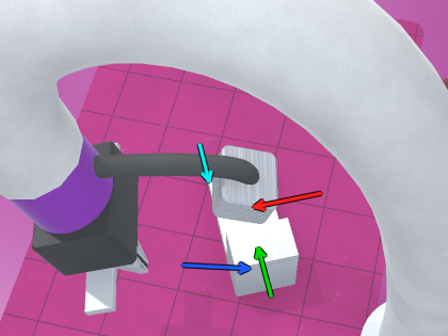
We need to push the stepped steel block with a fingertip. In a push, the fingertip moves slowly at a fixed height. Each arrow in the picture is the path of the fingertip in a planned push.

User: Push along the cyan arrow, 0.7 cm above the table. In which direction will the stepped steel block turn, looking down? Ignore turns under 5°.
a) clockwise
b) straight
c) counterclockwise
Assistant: b
